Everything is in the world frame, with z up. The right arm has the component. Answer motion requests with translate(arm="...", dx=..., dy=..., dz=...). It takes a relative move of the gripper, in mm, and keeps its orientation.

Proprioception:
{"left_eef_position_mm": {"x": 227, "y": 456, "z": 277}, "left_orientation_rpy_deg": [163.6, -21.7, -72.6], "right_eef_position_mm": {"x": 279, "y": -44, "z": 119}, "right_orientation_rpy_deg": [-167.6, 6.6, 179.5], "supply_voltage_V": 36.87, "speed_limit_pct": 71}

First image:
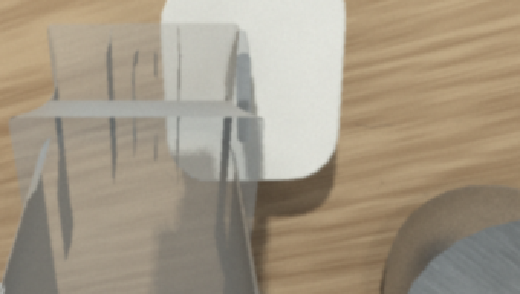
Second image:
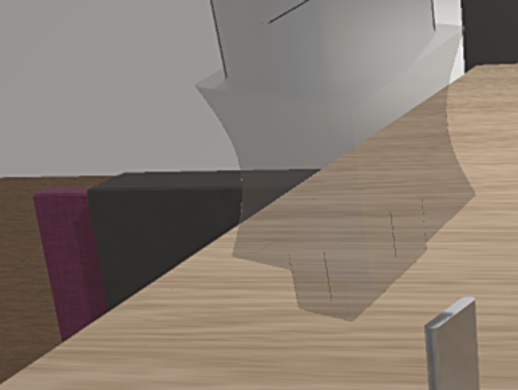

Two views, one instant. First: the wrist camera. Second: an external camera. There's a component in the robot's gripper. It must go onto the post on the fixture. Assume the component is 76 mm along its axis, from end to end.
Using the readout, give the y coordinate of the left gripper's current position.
456

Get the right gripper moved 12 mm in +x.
translate(arm="right", dx=12, dy=0, dz=0)
